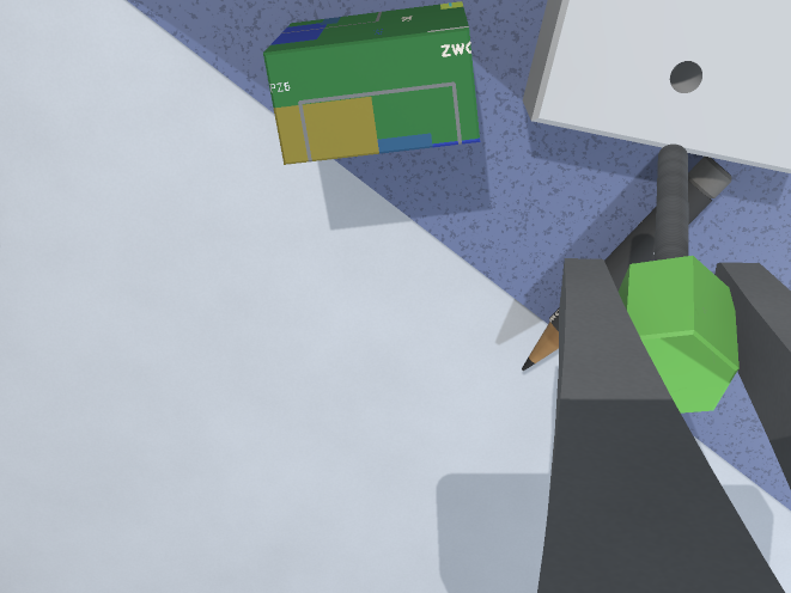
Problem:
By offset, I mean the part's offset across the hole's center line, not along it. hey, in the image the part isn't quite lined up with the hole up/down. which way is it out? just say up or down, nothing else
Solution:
down

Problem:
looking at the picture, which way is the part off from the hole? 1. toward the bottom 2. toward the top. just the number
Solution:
1

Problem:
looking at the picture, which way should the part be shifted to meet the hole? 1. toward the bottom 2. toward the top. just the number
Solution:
2

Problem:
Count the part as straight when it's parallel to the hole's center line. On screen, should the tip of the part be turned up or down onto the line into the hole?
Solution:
down

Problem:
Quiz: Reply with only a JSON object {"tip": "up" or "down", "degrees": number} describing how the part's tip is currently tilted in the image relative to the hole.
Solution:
{"tip": "up", "degrees": 17}

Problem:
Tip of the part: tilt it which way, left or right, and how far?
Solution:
12° to the left

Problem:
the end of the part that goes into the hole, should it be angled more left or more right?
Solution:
left

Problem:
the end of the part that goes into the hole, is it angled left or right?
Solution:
right

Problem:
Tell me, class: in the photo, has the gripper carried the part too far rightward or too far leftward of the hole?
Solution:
It has carried it too far leftward.

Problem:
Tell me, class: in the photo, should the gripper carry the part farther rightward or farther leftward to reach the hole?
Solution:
It should carry it farther rightward.

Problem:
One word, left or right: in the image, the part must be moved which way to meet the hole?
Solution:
right
